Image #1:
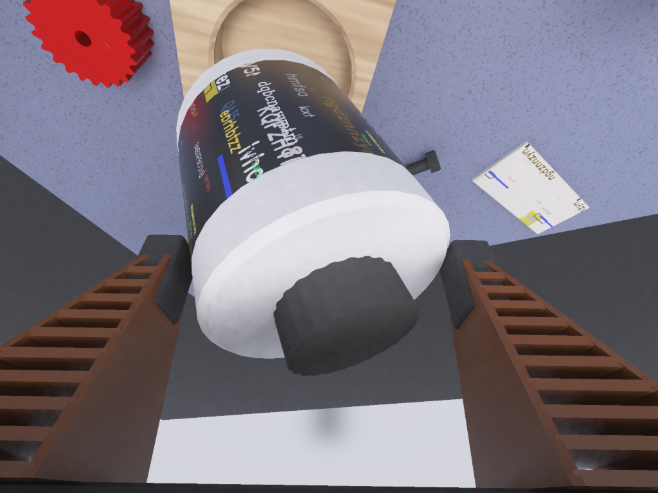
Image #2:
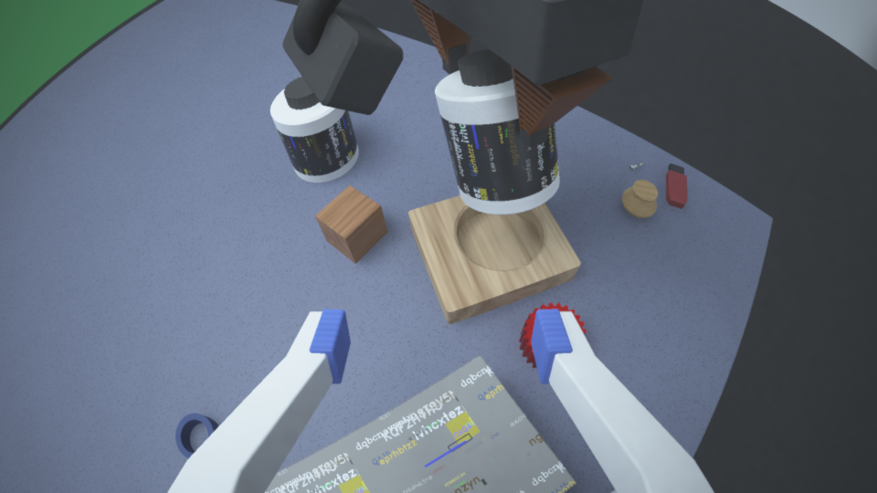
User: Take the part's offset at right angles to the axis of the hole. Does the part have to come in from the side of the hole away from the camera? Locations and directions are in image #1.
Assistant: Yes
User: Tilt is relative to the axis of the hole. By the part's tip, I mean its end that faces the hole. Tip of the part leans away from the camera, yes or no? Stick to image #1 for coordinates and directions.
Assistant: Yes
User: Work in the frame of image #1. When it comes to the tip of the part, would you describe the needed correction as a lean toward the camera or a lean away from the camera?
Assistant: Toward
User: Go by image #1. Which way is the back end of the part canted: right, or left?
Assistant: It's canted right.
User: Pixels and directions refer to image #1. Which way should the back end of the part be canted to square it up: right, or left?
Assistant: It should be canted left.
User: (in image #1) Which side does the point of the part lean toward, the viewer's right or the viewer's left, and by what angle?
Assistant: The viewer's left, 19.4°
